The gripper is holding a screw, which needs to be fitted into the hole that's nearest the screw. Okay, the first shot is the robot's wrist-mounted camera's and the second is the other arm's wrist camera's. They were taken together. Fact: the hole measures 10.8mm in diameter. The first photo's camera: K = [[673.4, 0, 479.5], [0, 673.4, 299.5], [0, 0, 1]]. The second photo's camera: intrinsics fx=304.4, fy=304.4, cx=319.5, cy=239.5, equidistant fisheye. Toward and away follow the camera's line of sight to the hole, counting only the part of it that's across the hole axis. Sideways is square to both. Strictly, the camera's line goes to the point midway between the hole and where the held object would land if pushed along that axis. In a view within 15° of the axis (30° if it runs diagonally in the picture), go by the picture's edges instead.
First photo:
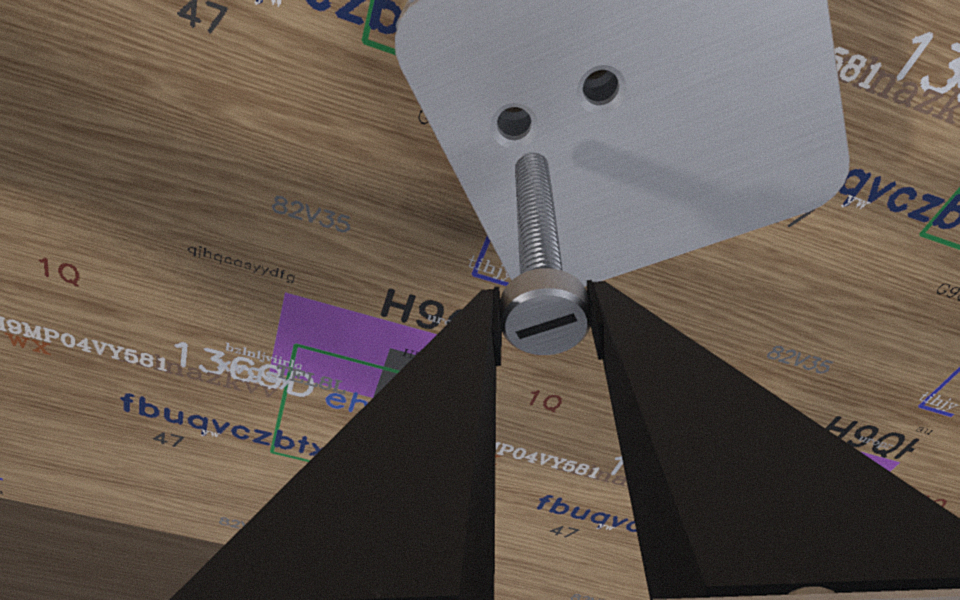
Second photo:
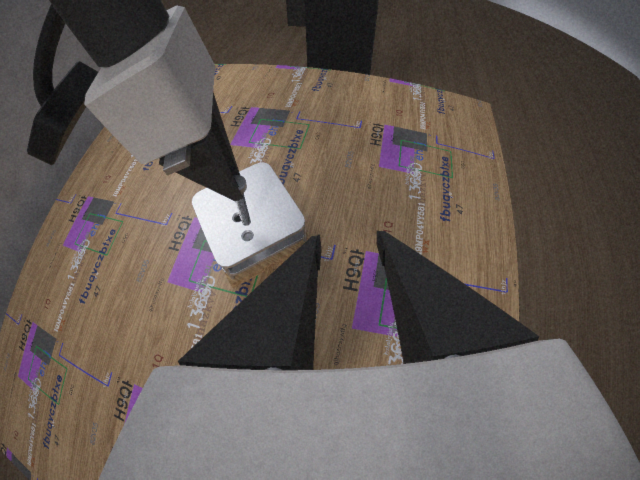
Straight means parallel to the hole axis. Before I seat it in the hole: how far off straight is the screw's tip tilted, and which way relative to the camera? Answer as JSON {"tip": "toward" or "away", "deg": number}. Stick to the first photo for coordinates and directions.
{"tip": "toward", "deg": 3.5}
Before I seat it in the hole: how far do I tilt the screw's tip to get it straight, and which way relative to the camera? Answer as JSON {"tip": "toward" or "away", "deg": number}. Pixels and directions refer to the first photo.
{"tip": "away", "deg": 3.5}
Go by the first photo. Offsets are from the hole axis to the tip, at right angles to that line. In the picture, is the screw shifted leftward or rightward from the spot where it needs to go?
It's shifted rightward.
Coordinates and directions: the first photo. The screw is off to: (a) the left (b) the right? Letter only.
b
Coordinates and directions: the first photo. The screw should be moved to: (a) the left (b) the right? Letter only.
a
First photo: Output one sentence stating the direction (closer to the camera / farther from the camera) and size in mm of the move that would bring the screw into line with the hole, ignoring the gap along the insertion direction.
Move it 3.8 mm closer to the camera.
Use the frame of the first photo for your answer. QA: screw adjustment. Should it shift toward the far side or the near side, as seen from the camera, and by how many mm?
Near side, 3.8 mm
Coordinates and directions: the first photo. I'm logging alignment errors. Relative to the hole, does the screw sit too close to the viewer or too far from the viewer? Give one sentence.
It sits too far from the viewer.
